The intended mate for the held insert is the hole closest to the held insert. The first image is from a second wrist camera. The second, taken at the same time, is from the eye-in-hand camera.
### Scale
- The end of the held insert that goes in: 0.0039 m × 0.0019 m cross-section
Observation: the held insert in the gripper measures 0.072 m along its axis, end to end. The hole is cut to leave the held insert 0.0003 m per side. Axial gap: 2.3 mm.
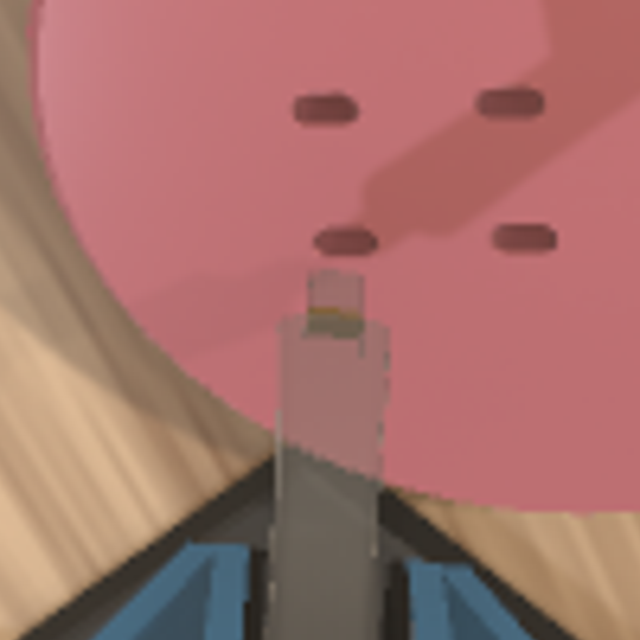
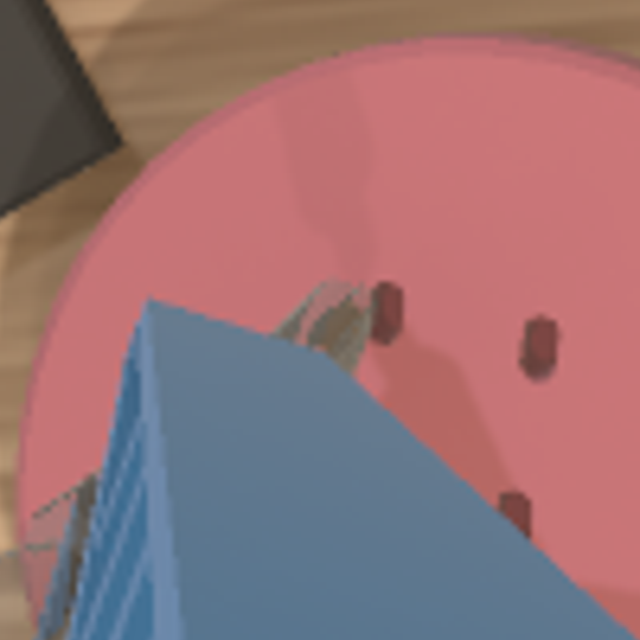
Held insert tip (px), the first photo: [337, 280]
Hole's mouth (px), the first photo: [345, 243]
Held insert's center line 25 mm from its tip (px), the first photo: [323, 571]
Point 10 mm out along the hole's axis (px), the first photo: [325, 337]
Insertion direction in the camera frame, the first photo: [0.14, -0.52, 0.84]
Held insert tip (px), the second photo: [360, 310]
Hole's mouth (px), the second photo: [385, 314]
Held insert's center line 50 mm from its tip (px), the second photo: [34, 598]
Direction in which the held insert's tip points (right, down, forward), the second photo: [0.39, -0.06, 0.92]
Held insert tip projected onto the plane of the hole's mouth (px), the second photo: [367, 303]
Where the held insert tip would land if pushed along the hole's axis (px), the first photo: [341, 258]

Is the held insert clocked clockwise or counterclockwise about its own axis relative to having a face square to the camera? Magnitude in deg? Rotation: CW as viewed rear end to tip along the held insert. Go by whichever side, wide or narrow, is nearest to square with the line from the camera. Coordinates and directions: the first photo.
Can't tell exactly from this view: somewhere between 14° clockwise and 20° counterclockwise. A closer look or another angle would help.

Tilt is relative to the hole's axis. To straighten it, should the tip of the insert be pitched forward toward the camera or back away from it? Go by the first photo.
The tip should be pitched back away from the camera.

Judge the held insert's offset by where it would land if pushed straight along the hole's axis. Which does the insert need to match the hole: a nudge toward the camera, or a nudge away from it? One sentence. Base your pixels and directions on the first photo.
It needs a nudge toward the camera.

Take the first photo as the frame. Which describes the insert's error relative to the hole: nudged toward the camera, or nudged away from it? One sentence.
It's nudged away from the camera.

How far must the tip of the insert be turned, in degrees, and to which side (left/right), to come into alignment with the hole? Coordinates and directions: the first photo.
6 degrees, right

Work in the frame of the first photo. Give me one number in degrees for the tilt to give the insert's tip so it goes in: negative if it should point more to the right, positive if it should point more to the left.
-6°

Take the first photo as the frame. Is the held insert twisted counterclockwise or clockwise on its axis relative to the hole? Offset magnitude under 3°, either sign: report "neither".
Clockwise

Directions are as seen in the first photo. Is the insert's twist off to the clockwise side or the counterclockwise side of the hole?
clockwise
